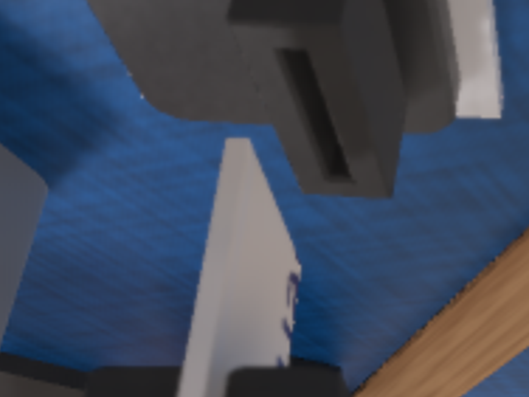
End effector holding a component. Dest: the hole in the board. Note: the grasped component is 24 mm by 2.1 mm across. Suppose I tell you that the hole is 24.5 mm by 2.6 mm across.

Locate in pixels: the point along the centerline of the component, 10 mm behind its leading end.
x=253, y=289

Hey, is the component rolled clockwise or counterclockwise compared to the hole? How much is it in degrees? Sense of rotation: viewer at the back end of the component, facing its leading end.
0 deg

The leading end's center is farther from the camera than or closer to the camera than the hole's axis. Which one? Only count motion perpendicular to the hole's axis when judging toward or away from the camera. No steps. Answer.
Farther

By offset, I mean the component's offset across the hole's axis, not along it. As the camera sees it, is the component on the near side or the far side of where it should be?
the far side

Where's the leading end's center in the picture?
x=267, y=205

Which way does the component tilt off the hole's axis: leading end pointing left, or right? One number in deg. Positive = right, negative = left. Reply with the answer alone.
-3

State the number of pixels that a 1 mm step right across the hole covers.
9.7

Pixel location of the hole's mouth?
x=318, y=122

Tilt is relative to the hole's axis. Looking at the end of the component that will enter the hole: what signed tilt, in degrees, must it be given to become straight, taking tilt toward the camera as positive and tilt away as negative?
5°

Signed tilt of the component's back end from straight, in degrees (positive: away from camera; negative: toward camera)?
-5°

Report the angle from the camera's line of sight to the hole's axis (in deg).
59

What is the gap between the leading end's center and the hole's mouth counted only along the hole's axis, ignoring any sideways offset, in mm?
9.6

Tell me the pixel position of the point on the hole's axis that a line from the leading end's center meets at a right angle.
x=302, y=200

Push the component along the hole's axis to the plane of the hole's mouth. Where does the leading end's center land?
x=284, y=127
